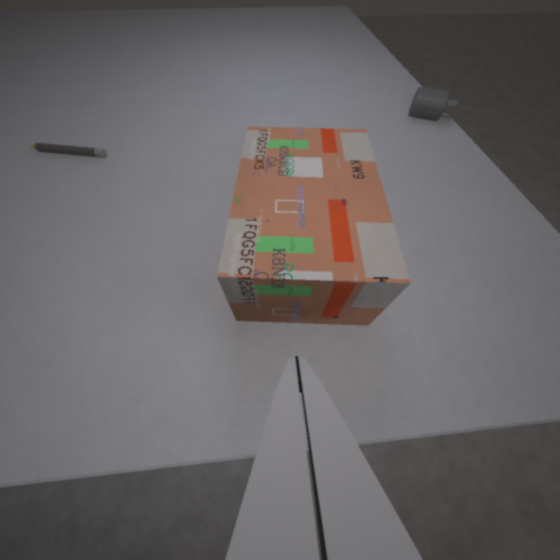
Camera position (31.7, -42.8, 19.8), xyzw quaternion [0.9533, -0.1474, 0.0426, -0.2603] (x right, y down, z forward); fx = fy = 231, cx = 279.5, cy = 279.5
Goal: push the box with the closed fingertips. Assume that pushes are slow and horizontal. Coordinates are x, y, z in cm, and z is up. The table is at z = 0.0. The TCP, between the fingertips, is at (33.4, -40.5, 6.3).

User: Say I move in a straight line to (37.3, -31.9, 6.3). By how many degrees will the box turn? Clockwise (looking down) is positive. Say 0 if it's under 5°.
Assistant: 0
